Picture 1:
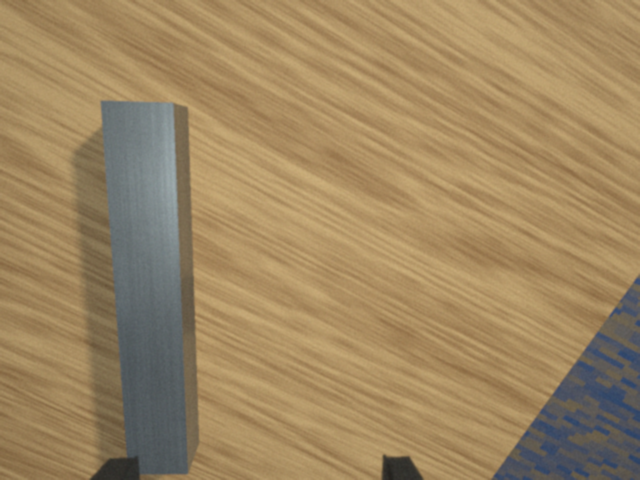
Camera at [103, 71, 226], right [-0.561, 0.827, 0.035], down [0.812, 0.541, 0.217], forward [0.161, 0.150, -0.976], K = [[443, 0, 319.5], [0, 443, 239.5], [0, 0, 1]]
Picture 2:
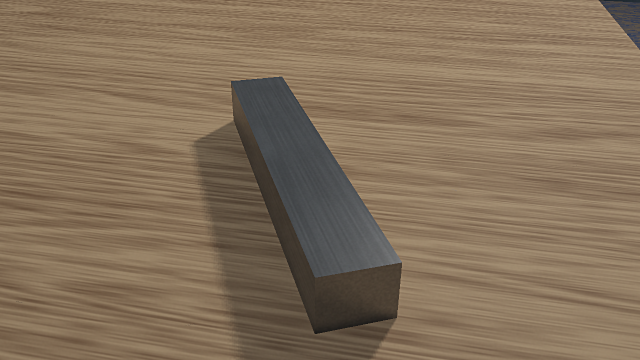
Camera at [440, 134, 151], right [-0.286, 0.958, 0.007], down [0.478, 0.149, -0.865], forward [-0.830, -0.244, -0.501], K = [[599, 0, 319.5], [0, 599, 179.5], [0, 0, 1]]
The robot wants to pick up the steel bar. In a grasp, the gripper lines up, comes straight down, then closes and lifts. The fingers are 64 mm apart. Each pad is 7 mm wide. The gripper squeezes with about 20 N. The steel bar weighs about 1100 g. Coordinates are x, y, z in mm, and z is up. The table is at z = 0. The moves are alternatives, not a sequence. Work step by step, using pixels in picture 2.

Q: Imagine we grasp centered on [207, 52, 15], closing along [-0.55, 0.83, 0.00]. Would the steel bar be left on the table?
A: Open fingertips: [225, 175] and [357, 157]
Their height above the table: 15 mm
Way in: clear.
The fingers overlap it by 10 mm from their tips.
Width at the pads: 30 mm
Once gripped, the pads press on it head-on.
Weight: about 1100 g
Center of mass: [294, 171], 1 mm horizontally from the middle of where it's gripped
The pads can hold that.
Answer: No

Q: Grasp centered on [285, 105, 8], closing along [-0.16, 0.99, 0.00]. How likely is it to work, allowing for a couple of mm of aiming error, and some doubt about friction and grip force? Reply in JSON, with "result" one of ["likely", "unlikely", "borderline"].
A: Open fingertips: [275, 301] and [459, 318]
Their height above the table: 8 mm
Way in: clear.
The fingers overlap it by 17 mm from their tips.
They meet a corner or a slope.
That's too steep for friction to hold.
Answer: {"result": "unlikely"}

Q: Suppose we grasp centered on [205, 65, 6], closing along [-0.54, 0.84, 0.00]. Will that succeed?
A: Open fingertips: [253, 194] and [383, 175]
Their height above the table: 6 mm
Way in: clear.
The fingers overlap it by 19 mm from their tips.
Width at the pads: 30 mm
Once gripped, the pads press on it head-on.
Weight: about 1100 g
Center of mass: [294, 171], 6 mm horizontally from the middle of where it's gripped
The pads can hold that.
Answer: Yes.

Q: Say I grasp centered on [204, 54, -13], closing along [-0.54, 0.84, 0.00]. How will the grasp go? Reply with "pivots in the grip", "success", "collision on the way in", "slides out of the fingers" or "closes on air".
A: Open fingertips: [236, 223] and [361, 204]
Their height above the table: -13 mm
Way in: a finger hits the table at [360, 179].
Answer: collision on the way in
